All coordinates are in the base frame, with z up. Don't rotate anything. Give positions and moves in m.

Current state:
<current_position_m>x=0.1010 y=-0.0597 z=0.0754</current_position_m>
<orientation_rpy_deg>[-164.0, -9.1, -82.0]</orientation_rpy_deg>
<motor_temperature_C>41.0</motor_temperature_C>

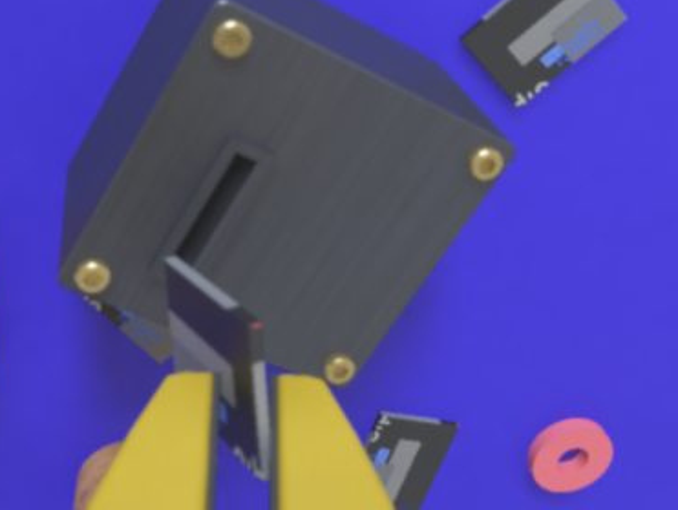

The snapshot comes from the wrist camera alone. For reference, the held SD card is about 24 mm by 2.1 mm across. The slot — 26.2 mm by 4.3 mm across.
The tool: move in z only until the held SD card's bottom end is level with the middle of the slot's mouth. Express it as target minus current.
x=0.0000 y=0.0000 z=-0.0118

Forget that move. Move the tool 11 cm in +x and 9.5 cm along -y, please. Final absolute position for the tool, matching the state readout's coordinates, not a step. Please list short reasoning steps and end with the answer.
Now at x=0.1010 y=-0.0597 z=0.0754
Move by x=0.1100 y=-0.0950 z=0.0000
x: 0.1010 + 0.1100 = 0.2110
y: -0.0597 - 0.0950 = -0.1547
z: 0.0754 + 0.0000 = 0.0754
Final answer: x=0.2110 y=-0.1547 z=0.0754
